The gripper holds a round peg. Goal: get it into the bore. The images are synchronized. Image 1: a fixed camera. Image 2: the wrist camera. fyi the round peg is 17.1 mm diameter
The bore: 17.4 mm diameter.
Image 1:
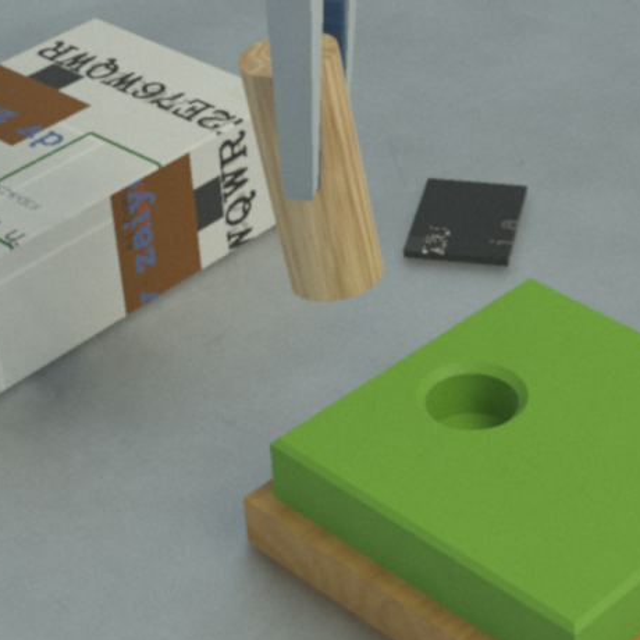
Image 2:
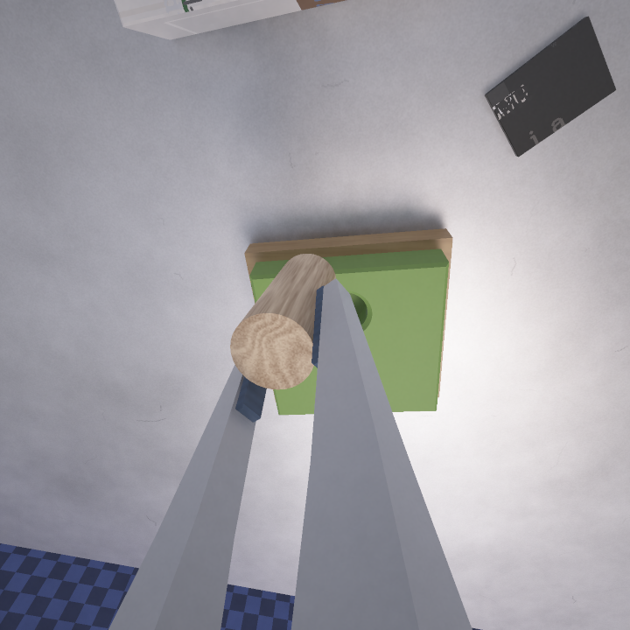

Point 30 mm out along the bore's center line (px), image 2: (344,364)
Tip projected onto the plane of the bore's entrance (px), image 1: (341,364)
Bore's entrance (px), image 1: (471,394)
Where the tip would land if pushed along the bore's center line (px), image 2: (312,256)
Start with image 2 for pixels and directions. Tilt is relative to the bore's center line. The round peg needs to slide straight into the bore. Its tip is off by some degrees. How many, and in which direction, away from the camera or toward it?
7 degrees, away from the camera.
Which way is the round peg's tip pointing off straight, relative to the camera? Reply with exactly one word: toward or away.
away
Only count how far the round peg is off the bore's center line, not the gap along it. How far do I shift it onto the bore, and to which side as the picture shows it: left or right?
12.9 mm to the right
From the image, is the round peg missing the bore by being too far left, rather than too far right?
Yes
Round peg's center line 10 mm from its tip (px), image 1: (326,228)
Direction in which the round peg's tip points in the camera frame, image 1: [0.16, 0.82, 0.54]
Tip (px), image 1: (336,276)
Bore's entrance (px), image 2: (344,314)
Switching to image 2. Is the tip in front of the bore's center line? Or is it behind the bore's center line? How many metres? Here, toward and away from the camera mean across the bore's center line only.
0.0227 m in front
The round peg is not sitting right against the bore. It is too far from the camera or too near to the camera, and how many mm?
Too near to the camera, by 22.7 mm.
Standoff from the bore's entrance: 0.0199 m
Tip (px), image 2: (308,281)
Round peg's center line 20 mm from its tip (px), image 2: (295,306)
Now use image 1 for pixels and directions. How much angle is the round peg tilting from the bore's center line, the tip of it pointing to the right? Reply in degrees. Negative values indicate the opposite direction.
8
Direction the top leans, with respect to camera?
Away from the camera.
